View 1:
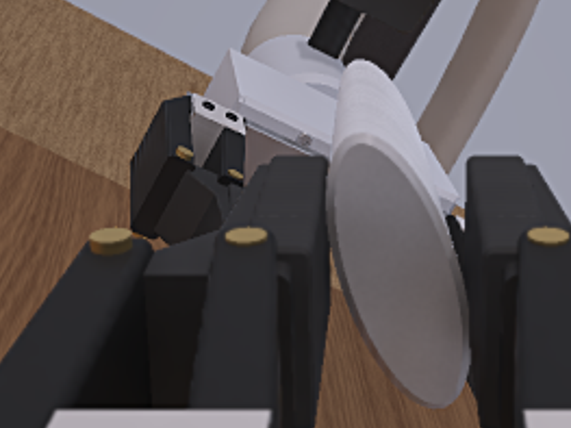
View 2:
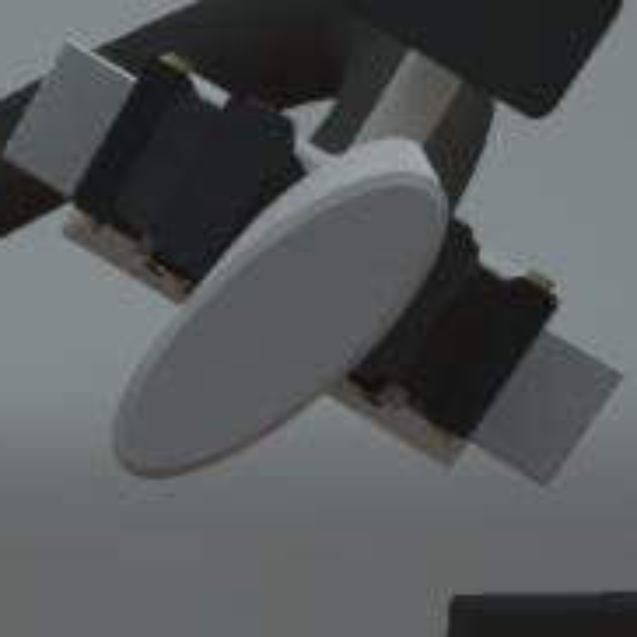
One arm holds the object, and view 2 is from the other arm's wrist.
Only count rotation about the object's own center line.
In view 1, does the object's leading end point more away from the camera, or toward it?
away
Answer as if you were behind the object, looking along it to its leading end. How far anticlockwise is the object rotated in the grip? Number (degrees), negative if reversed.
18
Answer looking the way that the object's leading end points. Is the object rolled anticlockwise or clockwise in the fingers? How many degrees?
18° anticlockwise
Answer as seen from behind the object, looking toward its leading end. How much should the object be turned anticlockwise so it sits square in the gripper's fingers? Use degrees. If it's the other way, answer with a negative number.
-18
